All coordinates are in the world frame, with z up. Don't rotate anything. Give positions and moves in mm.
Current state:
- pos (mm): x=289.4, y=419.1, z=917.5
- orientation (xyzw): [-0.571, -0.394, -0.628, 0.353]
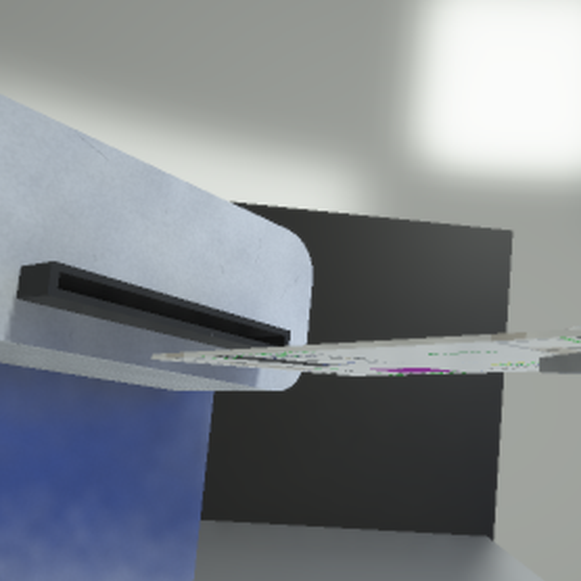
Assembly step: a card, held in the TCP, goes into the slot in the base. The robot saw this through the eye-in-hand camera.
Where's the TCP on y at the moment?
419.1 mm
